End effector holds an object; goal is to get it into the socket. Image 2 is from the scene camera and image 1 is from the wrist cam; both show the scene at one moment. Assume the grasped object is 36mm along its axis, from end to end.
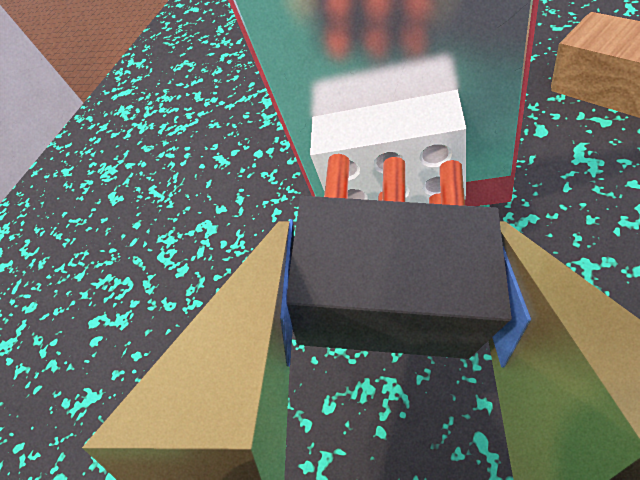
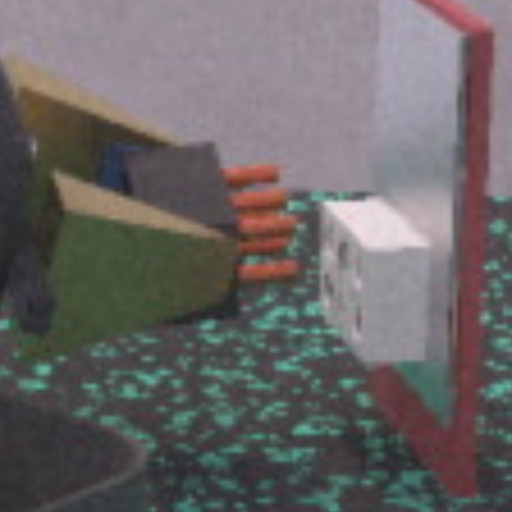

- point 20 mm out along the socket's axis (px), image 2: (260, 285)
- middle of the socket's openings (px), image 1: (392, 178)
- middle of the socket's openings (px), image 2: (342, 281)
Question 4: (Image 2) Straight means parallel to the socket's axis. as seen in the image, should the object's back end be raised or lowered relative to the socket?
it should be raised.
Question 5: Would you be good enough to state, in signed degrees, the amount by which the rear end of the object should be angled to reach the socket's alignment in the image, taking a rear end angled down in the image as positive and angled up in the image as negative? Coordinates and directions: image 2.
-3°
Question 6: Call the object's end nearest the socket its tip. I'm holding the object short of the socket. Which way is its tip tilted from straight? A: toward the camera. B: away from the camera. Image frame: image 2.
A
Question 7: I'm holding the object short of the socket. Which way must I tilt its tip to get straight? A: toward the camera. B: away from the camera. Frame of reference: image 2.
B
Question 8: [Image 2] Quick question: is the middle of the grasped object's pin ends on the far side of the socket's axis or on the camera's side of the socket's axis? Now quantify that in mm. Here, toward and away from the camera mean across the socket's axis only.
camera's side, 5.6 mm
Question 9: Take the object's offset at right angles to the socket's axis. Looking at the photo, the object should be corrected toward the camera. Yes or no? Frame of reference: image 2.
No
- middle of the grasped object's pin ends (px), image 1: (391, 180)
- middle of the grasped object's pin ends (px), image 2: (286, 221)
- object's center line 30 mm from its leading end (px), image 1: (389, 304)
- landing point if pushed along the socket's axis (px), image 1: (387, 136)
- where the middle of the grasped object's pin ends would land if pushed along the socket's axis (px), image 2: (346, 218)
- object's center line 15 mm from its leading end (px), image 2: (222, 228)
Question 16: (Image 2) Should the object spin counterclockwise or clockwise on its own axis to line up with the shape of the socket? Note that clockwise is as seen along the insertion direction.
counterclockwise
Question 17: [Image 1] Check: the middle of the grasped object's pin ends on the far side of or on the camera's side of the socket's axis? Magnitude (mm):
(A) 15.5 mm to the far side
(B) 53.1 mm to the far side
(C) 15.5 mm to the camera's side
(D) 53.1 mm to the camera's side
C
